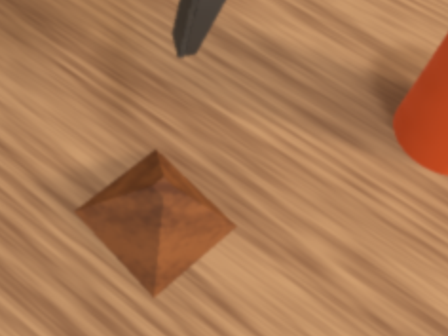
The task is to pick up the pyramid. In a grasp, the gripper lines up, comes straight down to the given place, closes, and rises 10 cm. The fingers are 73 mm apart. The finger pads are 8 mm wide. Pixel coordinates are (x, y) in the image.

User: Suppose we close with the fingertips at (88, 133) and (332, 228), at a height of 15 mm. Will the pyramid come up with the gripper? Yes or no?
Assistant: No
